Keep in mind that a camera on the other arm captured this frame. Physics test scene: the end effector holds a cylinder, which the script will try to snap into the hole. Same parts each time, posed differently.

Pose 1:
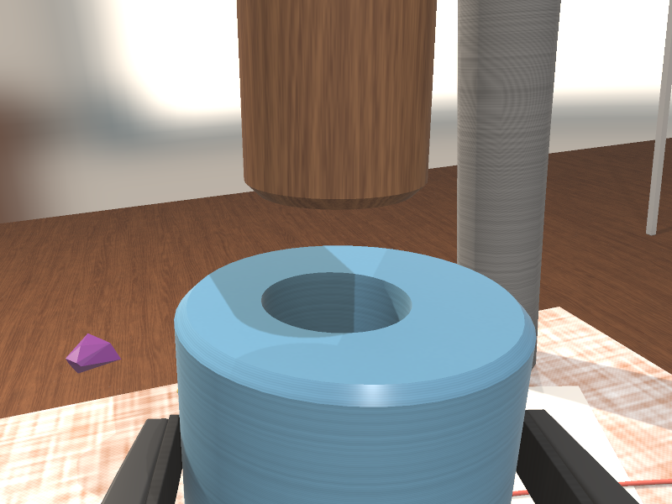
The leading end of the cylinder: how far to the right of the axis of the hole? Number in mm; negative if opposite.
-0.8
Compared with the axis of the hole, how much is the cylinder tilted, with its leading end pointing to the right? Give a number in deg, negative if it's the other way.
2
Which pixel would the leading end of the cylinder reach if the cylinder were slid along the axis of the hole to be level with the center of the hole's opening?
(331, 333)

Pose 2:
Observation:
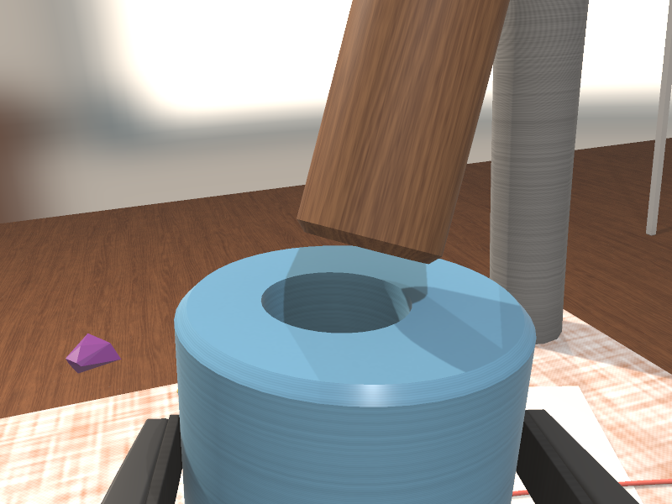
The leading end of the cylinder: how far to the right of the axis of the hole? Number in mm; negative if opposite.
5.3
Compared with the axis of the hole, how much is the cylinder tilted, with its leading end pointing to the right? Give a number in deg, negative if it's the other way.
-12
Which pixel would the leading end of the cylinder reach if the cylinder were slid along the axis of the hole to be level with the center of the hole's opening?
(363, 295)

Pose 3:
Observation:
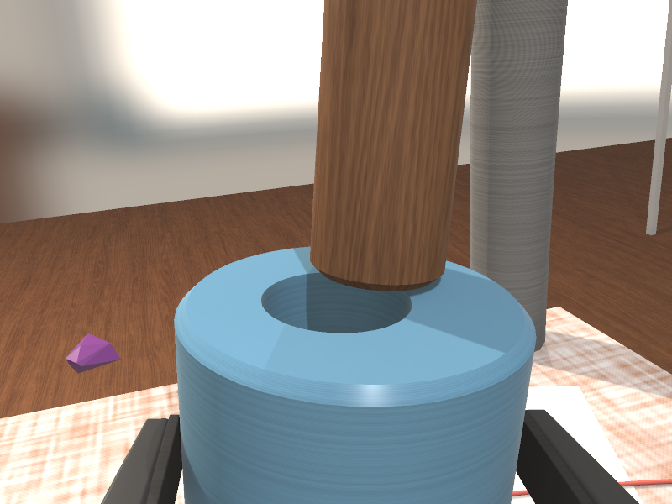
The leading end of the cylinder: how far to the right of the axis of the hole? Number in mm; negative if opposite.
7.7
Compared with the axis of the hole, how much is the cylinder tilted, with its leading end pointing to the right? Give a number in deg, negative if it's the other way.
-2
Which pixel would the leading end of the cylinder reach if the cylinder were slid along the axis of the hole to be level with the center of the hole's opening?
(375, 275)

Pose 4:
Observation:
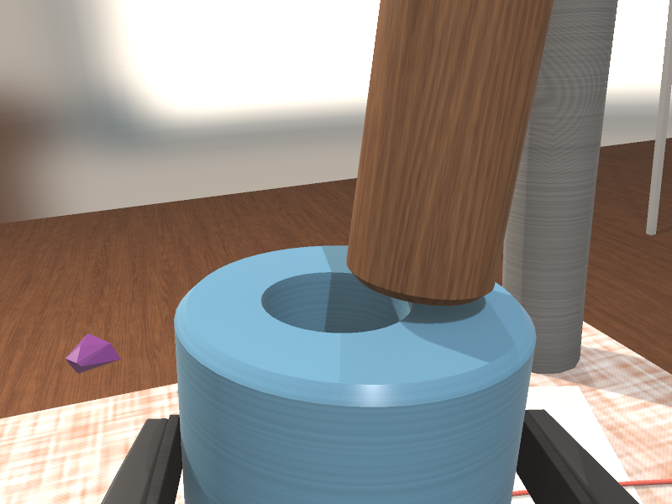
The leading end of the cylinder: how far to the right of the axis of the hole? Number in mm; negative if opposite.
15.4
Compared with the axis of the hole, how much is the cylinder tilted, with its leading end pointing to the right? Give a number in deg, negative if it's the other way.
-5
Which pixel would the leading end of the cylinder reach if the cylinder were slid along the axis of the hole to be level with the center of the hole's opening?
(416, 298)

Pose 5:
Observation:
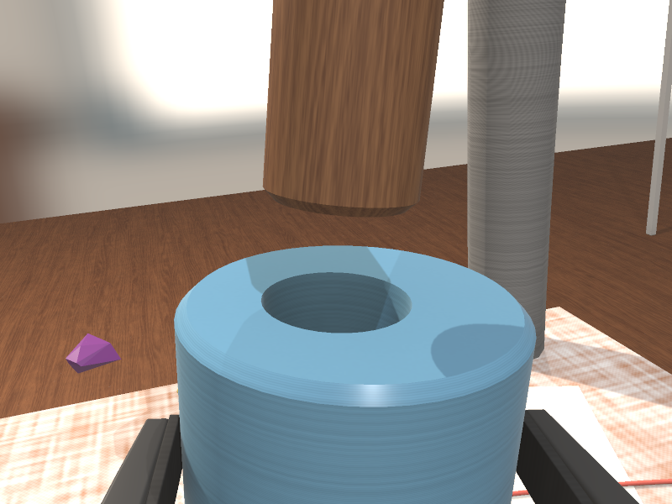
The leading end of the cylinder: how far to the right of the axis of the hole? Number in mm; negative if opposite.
0.0
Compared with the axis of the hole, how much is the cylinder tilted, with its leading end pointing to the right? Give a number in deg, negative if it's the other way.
-3
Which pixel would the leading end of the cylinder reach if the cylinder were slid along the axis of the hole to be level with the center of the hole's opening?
(336, 298)
